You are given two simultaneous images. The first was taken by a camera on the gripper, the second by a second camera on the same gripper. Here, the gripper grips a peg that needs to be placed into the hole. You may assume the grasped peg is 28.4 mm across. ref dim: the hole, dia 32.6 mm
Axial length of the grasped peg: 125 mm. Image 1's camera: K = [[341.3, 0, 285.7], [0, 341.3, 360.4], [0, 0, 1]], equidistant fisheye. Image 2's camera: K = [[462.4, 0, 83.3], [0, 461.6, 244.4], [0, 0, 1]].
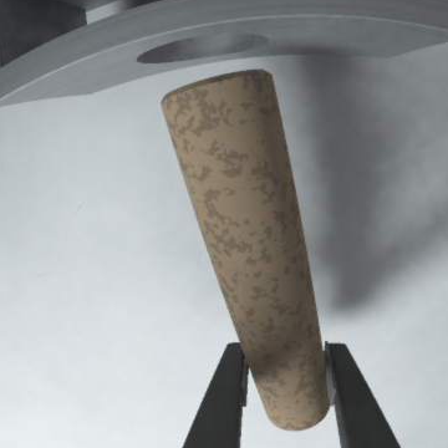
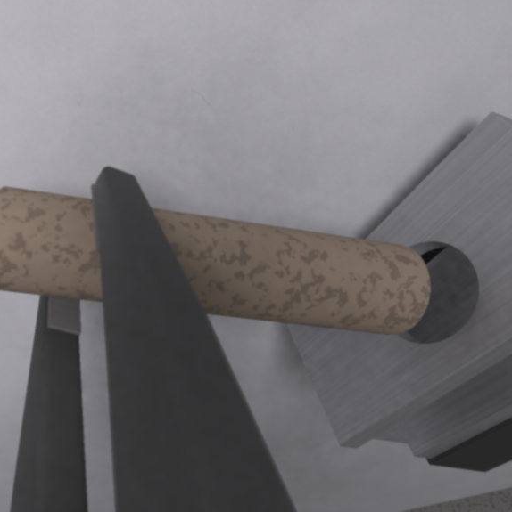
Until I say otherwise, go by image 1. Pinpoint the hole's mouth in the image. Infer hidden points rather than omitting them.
(202, 48)
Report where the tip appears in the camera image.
(214, 81)
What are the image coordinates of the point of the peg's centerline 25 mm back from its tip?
(236, 168)
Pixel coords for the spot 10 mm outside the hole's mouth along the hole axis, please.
(206, 83)
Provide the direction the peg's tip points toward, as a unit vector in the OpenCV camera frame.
[-0.18, -0.71, -0.68]
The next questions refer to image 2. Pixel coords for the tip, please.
(394, 289)
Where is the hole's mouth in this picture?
(423, 291)
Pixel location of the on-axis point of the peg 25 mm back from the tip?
(321, 280)
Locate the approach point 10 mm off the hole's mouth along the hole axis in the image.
(398, 285)
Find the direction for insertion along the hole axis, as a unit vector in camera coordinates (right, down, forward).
[0.95, 0.22, 0.24]
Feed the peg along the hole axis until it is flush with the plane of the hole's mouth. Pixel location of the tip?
(418, 295)
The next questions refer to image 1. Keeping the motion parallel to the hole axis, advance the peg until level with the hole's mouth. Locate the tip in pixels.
(210, 47)
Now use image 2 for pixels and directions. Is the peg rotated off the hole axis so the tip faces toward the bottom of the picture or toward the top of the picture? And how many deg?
6 deg up
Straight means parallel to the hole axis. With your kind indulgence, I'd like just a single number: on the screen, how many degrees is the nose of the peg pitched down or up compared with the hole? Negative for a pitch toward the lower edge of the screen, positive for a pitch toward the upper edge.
+6°
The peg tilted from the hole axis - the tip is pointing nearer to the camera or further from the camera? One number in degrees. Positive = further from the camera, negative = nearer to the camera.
-5
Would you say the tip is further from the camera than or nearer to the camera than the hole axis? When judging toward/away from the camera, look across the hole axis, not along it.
further
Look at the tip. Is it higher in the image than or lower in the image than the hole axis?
lower
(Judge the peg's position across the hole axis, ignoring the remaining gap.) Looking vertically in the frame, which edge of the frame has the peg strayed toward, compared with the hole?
The bottom edge
